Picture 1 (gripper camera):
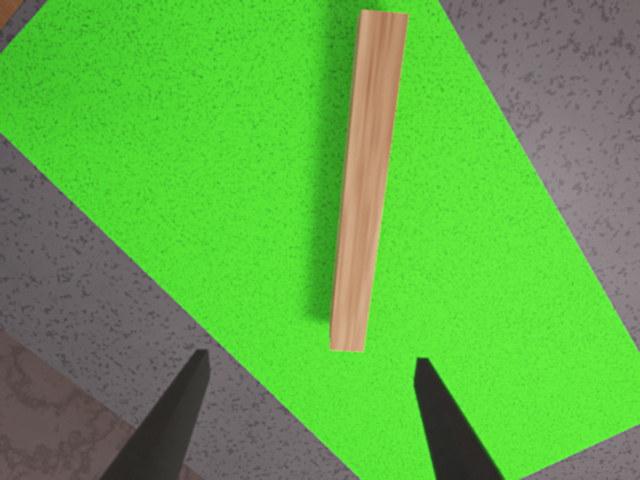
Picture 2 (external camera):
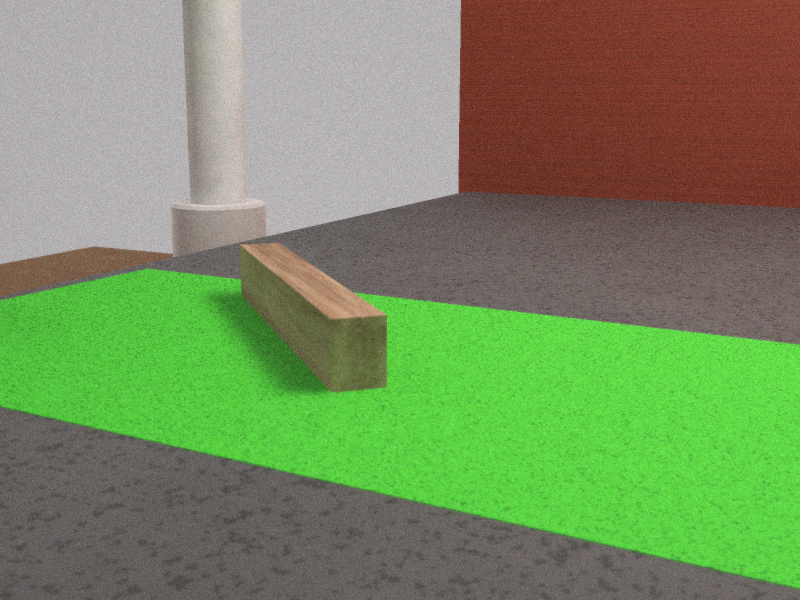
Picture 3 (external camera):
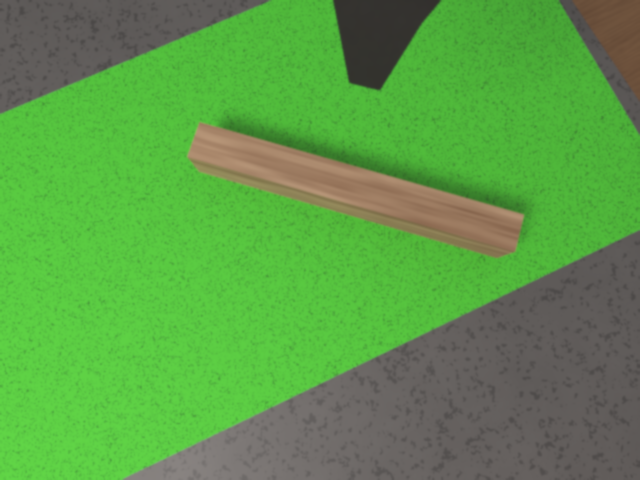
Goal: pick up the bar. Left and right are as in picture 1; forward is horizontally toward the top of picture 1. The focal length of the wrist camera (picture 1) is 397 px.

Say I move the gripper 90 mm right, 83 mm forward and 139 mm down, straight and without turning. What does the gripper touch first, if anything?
Nothing

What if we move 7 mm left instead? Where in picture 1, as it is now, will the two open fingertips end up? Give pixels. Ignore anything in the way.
(187, 361) and (392, 368)

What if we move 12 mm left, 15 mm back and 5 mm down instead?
(181, 388) and (370, 395)
